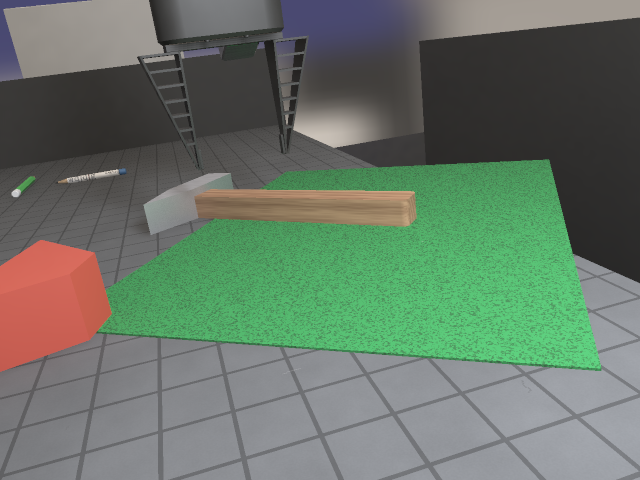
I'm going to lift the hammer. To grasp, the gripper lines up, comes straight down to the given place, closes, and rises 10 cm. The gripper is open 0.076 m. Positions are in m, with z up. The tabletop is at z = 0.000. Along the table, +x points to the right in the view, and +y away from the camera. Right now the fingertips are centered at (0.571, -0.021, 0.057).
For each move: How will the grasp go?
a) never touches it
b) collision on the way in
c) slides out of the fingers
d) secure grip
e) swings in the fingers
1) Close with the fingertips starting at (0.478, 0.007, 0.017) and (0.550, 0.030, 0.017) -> d
